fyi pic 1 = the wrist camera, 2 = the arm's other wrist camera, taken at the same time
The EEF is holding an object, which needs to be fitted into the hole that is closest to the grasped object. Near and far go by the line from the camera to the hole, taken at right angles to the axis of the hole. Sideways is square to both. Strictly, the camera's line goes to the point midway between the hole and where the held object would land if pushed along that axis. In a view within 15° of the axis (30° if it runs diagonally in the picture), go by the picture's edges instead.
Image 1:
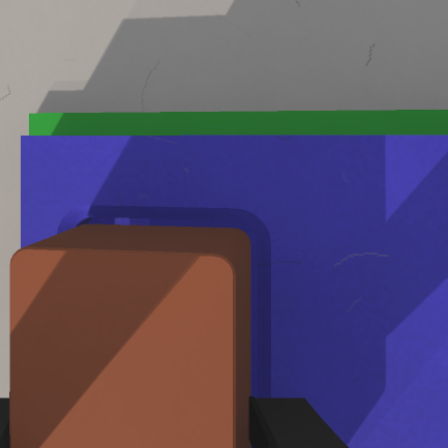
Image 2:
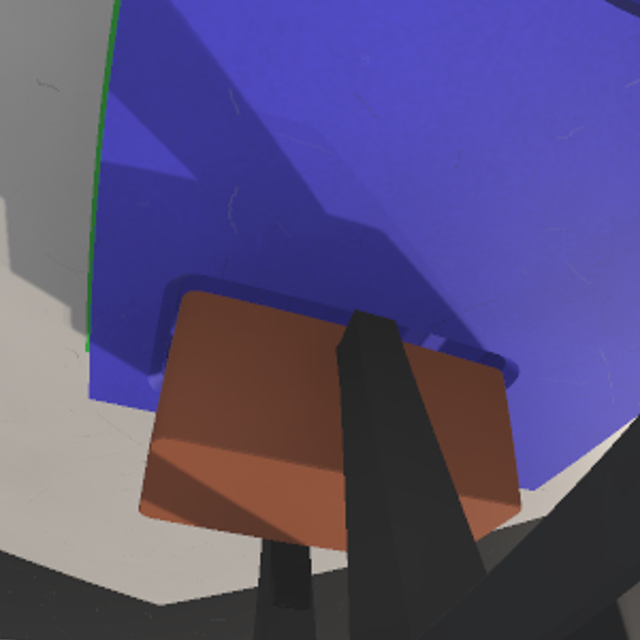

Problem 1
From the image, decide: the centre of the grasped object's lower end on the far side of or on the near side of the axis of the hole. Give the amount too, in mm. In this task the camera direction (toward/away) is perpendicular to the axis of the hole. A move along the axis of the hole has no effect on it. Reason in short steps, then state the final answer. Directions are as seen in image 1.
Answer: Image 1: leading end at (159, 403), hole at (160, 402)
Image 2: leading end at (329, 378), hole at (329, 377)
Let g be the gap along the axis, d the offset away from image 1's camera, and s the offset to the right in image 1
s ≈ 0.0 mm
In image 1 it looks 0.1 mm out along the axis: 0.39 g + 0.92 d = 0.1
In image 2 it looks 0.2 mm out along the axis: 0.8 g + 0.43 d - 0.41 s = 0.2
Solving: g = 0.2 mm, d = 0.0 mm
So: 0.0 mm
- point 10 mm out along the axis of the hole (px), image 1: (145, 429)
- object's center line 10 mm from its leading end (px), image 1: (144, 430)
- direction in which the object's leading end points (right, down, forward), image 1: [0.23, 0.00, 0.97]
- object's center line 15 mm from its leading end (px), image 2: (326, 460)
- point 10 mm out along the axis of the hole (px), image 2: (327, 430)
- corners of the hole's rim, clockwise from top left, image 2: (180, 280), (514, 368), (433, 448), (158, 389)
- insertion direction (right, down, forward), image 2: [0.07, -0.86, 0.50]
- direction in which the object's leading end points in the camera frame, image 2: [0.07, -0.86, 0.50]
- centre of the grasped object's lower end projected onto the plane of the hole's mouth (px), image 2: (329, 377)
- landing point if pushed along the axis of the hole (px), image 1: (159, 402)
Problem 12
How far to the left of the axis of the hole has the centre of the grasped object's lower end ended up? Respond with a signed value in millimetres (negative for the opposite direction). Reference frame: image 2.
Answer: 0.0
